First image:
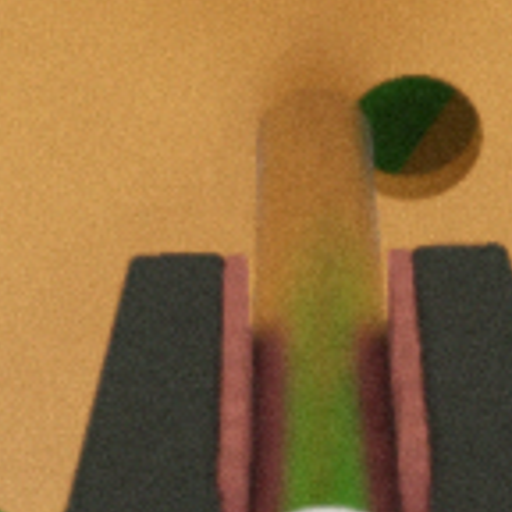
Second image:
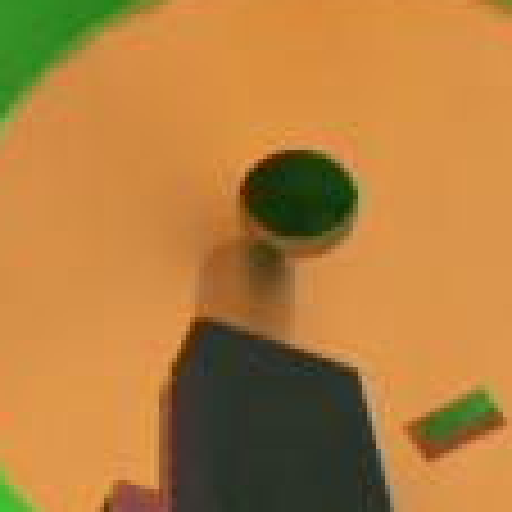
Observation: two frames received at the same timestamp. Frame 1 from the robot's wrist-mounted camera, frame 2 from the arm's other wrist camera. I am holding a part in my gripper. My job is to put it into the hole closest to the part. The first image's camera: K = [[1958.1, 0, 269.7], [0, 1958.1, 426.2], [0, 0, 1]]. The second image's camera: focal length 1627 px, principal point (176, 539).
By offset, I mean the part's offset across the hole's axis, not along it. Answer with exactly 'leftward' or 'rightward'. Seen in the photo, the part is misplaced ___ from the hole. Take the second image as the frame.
leftward
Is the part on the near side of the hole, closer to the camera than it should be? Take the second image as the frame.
No
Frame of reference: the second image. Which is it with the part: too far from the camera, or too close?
Too far from the camera, 5.8 mm.
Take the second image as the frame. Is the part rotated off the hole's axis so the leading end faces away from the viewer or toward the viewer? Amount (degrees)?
0°
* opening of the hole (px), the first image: (412, 138)
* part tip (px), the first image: (314, 140)
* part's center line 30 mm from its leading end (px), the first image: (322, 400)
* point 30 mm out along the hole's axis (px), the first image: (442, 393)
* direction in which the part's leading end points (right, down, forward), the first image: [0.00, -0.58, 0.81]
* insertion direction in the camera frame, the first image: [0.00, -0.58, 0.81]
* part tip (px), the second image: (247, 281)
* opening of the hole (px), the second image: (297, 205)
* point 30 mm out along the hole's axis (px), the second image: (279, 430)
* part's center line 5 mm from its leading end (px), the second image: (243, 314)
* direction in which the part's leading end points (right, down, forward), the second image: [0.09, -0.63, 0.77]
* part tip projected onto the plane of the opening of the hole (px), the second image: (248, 268)
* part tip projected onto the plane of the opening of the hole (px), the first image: (313, 125)
